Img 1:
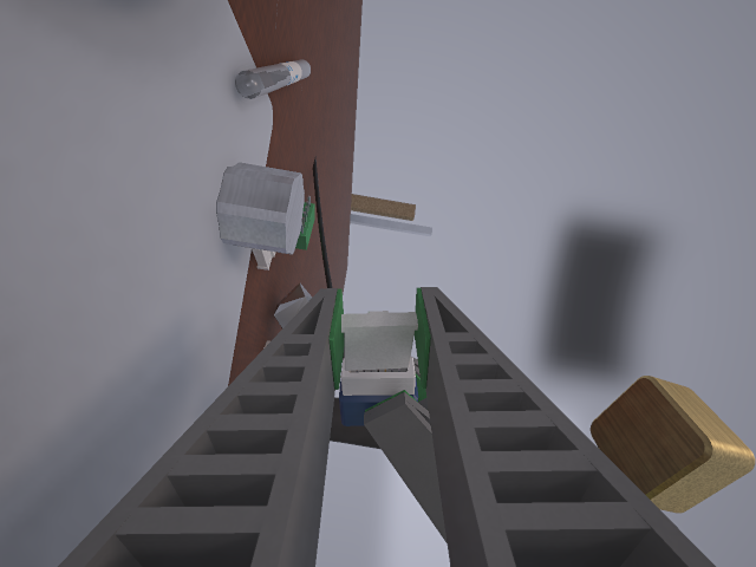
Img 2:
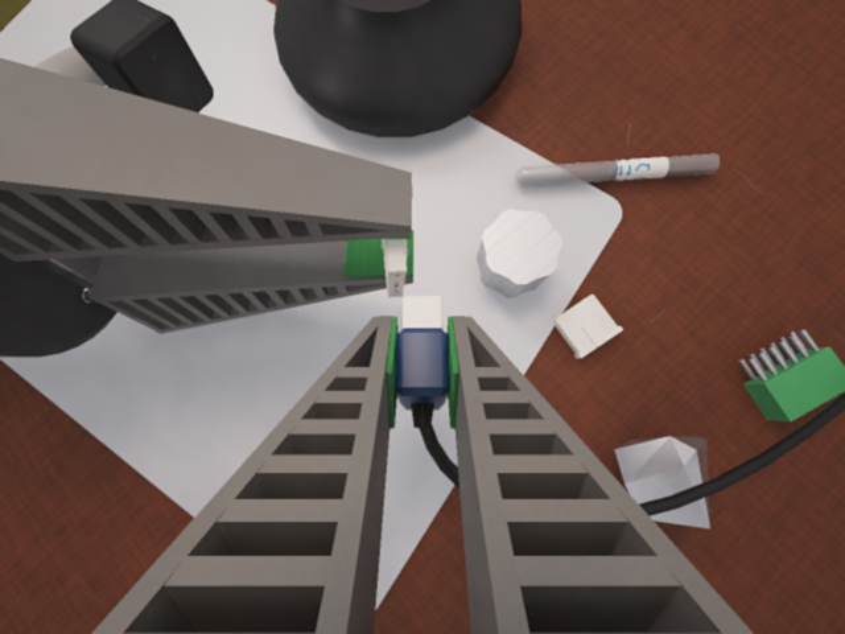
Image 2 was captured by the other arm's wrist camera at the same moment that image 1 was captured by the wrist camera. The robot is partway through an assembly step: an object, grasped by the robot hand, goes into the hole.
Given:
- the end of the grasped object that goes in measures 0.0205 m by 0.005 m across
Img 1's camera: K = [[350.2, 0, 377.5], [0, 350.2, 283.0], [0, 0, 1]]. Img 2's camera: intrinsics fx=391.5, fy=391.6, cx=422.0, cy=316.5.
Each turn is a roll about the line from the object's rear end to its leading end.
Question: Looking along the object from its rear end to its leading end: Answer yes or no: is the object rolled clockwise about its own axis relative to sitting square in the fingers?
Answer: no
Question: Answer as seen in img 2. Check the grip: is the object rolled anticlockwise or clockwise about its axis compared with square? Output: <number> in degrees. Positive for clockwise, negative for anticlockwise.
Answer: 5.3
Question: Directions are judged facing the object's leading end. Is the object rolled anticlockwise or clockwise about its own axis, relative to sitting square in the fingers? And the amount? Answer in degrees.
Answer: 5.3° clockwise
